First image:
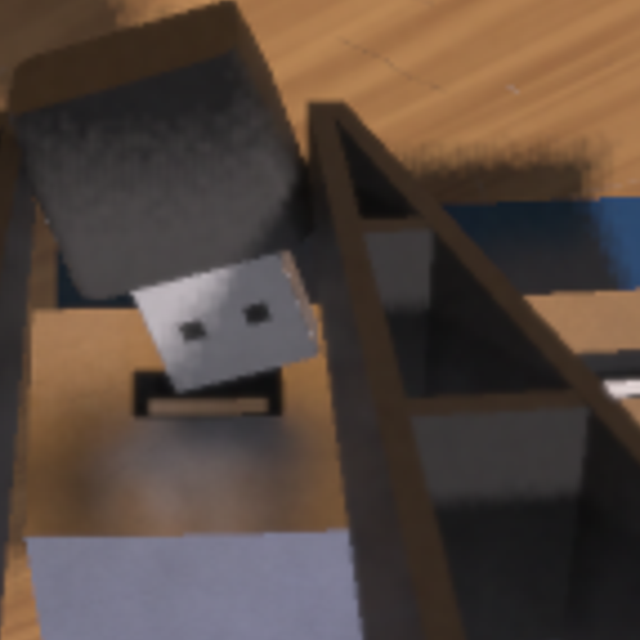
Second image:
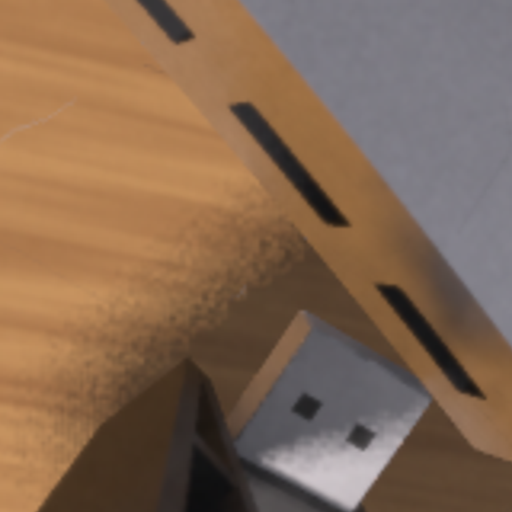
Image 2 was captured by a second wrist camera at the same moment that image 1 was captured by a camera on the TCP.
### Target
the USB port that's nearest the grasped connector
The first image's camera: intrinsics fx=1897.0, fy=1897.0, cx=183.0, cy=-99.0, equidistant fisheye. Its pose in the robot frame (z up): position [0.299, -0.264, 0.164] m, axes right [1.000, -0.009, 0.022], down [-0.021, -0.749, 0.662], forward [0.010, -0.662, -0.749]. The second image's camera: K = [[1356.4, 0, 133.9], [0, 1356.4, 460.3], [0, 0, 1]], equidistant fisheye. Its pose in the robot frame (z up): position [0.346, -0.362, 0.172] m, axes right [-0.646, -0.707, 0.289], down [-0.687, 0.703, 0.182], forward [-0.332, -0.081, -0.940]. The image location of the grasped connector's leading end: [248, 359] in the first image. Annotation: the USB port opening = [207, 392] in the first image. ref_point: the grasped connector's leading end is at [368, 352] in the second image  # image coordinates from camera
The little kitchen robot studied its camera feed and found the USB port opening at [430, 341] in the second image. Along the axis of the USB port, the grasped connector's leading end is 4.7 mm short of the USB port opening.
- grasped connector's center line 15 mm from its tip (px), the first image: [186, 211]
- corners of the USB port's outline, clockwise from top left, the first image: [131, 369], [282, 365], [285, 415], [131, 419]
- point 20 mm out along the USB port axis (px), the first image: [207, 243]
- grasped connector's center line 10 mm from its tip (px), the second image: [298, 453]
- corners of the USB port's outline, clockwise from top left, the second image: [371, 282], [400, 286], [489, 401], [458, 392]
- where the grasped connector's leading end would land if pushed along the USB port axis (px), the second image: [407, 312]
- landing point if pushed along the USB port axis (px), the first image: [247, 391]

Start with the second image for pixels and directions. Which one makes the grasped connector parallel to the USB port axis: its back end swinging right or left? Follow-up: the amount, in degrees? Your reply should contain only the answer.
9° left

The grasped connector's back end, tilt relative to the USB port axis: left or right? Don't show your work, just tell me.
right

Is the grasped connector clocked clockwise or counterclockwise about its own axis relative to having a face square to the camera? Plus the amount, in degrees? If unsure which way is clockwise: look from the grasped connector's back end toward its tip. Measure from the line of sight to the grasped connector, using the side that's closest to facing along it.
24° clockwise

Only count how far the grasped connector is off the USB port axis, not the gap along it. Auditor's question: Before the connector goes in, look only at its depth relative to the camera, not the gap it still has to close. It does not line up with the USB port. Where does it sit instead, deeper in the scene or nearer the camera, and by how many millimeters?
Nearer the camera, 1.3 mm

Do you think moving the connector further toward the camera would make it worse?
Yes

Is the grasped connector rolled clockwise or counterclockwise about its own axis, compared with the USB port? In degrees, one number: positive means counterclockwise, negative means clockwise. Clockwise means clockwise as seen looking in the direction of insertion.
0

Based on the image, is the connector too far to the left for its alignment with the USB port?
Yes

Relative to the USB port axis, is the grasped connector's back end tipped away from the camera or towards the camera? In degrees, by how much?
25° away

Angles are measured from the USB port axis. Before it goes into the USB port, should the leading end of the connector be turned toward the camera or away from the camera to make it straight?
away

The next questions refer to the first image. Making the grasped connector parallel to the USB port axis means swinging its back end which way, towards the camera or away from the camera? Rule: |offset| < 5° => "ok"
towards

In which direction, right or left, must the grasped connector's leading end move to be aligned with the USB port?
left

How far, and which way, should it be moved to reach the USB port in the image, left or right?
3.2 mm left
